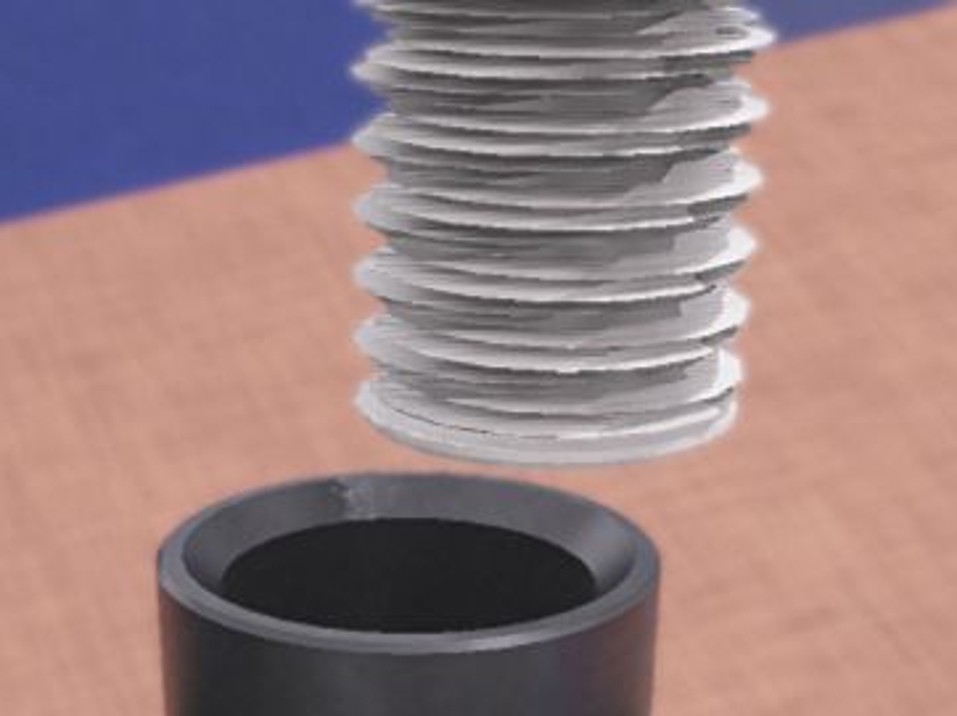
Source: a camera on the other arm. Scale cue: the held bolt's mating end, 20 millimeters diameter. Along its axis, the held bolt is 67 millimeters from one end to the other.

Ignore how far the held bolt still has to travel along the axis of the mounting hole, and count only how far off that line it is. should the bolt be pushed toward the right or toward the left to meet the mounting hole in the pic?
toward the left

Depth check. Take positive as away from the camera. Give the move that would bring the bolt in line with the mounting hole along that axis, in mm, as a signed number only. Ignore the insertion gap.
+2.6

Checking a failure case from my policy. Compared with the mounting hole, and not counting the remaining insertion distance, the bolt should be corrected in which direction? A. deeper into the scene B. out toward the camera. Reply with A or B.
A

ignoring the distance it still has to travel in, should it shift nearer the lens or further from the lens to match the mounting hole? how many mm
further from the lens, 2.6 mm
